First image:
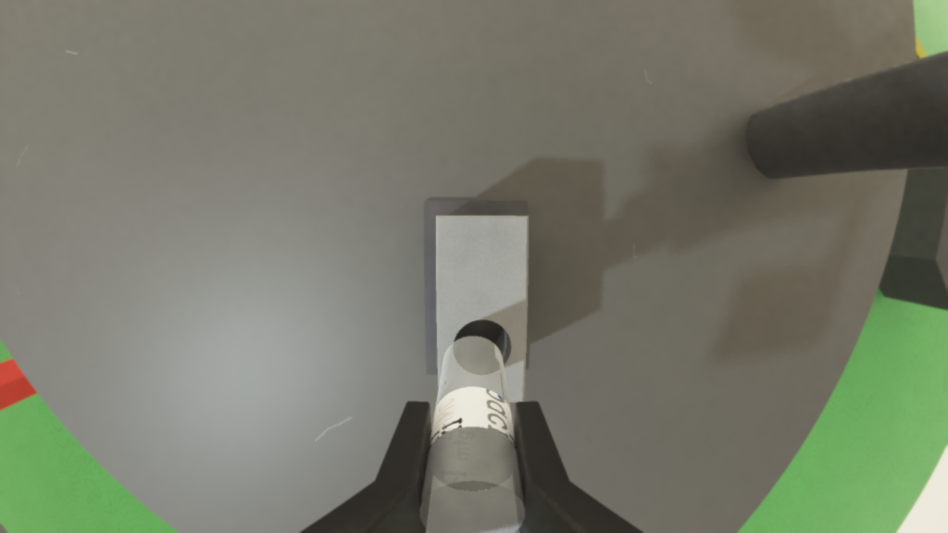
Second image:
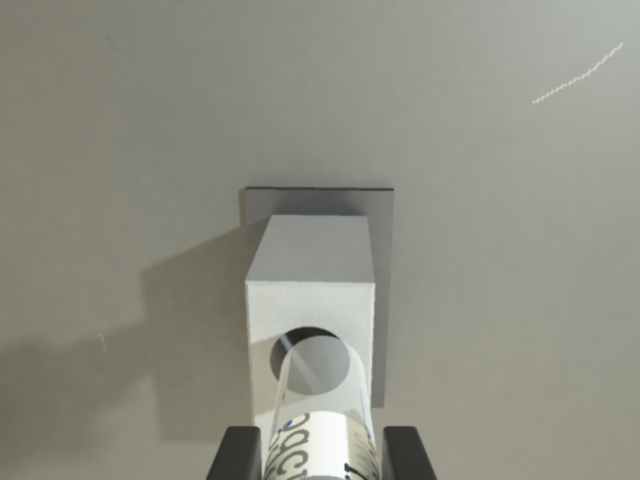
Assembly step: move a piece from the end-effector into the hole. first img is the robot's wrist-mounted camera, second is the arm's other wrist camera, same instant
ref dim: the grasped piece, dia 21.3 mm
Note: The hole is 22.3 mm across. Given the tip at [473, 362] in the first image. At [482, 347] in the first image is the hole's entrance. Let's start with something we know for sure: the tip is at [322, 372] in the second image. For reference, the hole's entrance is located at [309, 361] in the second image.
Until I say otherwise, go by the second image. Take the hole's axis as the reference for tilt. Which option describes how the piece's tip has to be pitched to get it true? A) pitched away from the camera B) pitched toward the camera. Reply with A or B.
B
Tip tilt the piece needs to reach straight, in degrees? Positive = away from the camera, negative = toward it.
-7°
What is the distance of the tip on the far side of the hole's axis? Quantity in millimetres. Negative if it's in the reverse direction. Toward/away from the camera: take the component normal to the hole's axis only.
-2.9
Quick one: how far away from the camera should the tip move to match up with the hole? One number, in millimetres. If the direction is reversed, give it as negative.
2.9
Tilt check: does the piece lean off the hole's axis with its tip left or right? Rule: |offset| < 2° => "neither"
neither
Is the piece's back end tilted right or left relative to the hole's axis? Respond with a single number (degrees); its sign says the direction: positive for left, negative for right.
-2
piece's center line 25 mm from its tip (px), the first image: [472, 398]
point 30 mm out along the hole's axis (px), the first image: [487, 376]
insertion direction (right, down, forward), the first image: [-0.04, -0.10, 0.99]
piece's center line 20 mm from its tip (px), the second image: [322, 415]
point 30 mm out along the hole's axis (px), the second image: [301, 437]
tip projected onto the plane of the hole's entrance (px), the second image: [323, 354]
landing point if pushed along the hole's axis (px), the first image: [472, 354]
